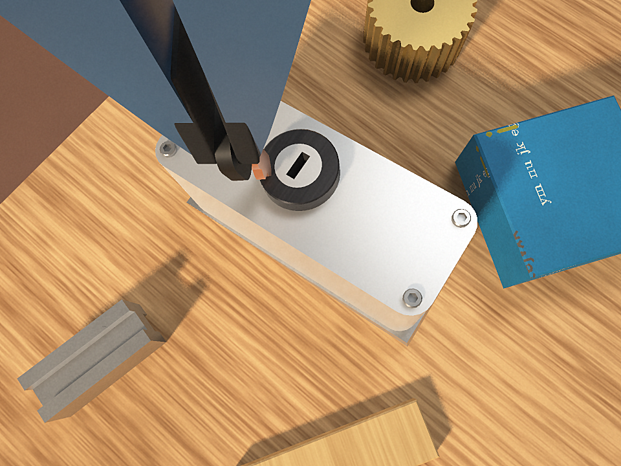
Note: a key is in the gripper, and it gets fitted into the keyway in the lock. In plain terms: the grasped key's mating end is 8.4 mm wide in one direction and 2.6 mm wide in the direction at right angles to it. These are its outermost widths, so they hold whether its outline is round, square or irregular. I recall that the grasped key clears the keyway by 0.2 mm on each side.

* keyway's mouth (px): (298, 165)
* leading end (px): (267, 171)
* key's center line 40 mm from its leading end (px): (227, 130)
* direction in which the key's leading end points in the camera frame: [0.14, 0.12, 0.98]
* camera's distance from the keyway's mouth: 15.4 cm
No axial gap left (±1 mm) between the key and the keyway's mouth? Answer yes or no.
yes
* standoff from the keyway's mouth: 0.0004 m
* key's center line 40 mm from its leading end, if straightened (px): (235, 101)
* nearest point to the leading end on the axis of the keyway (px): (297, 164)
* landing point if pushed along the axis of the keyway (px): (267, 172)
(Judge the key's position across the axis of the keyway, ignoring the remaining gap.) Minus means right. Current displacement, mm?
9.5 mm
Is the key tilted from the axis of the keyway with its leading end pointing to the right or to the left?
right
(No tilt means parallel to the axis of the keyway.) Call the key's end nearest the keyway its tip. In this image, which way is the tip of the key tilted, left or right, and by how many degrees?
Right, 6 degrees
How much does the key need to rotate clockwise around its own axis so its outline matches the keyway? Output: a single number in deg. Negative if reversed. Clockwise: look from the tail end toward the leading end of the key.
34
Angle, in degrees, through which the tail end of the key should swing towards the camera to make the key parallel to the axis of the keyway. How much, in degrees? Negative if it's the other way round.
-8
